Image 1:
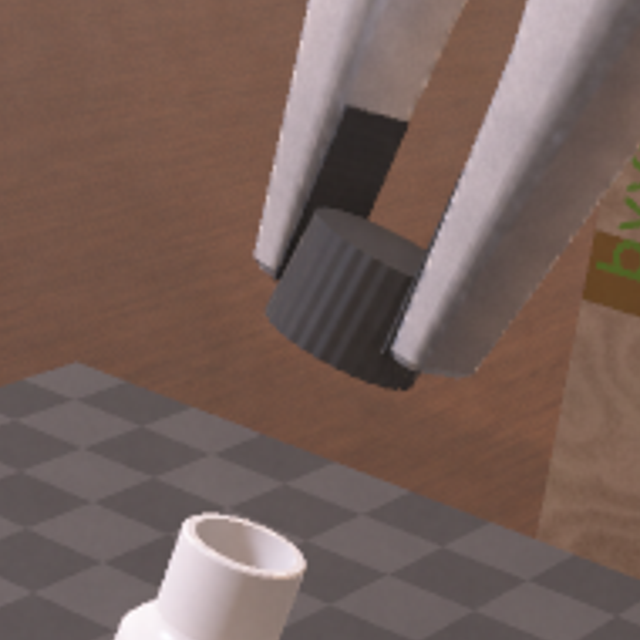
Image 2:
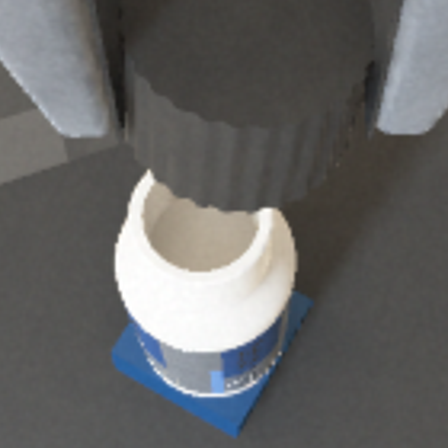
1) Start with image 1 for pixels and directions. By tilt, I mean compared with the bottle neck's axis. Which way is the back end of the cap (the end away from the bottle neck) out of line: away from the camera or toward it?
Away from the camera
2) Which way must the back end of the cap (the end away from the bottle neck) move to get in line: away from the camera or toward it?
Toward it
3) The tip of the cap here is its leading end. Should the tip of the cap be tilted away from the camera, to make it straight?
Yes
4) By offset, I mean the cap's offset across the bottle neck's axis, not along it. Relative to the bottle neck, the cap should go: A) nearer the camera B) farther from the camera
B
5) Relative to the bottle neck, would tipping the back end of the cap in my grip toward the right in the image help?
No
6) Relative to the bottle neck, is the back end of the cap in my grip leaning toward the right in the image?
Yes
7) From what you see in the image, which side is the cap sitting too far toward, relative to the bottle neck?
The right
